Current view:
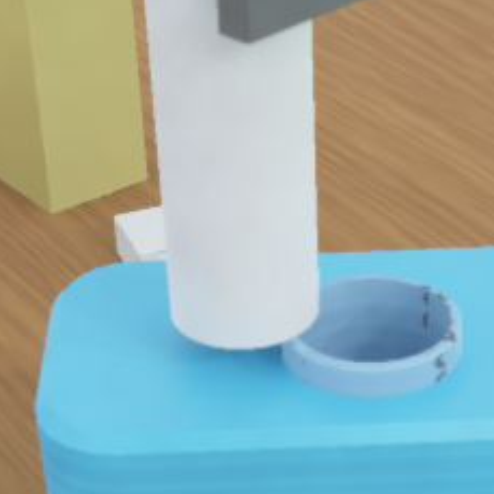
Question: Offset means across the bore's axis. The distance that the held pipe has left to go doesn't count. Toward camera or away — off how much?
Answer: 2.9 mm away from the camera.
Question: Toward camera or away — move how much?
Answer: 2.9 mm toward the camera.
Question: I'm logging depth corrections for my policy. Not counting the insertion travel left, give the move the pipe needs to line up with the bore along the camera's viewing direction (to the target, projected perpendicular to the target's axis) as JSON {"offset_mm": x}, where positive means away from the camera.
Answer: {"offset_mm": -2.9}
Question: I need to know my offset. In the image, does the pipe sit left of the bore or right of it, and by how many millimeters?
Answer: Left of it, 15.0 mm
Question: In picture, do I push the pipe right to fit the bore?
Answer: Yes
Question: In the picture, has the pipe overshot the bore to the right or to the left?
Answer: It has overshot to the left.
